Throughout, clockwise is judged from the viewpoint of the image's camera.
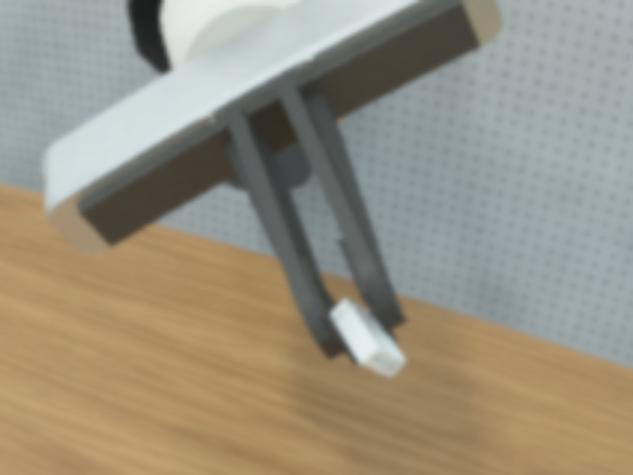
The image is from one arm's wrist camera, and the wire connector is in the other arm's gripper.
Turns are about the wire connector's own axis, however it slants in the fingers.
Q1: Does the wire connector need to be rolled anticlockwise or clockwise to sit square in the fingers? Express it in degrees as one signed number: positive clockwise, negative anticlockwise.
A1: 17
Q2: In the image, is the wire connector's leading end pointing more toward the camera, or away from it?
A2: toward
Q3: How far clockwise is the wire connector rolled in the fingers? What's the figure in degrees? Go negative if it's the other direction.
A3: -17
